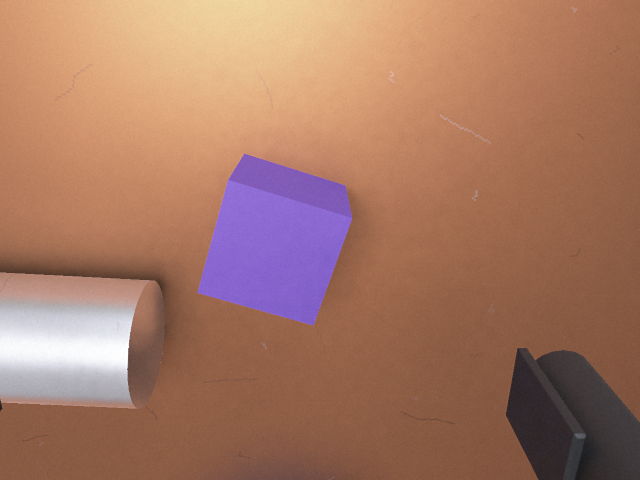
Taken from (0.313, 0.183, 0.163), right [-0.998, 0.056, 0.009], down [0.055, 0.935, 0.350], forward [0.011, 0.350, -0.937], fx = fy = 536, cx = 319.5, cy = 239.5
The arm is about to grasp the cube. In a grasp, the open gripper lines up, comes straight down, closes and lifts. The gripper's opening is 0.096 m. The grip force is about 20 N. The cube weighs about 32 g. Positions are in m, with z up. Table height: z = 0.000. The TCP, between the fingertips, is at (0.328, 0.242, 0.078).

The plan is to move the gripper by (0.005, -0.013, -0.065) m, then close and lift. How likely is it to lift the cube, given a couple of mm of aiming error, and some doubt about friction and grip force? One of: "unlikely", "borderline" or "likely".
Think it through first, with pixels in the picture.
Open fingertips: (90, 208) and (420, 214)
Their height above the table: 0.014 m
Way in: clear.
The fingers overlap it by 0.019 m from their tips.
Width at the pads: 0.035 m
Once gripped, the pads press on it about 5° from head-on.
Weight: about 32 g
Center of mass: (277, 235), 0.007 m horizontally from the middle of where it's gripped
The pads can hold that.
Answer: likely
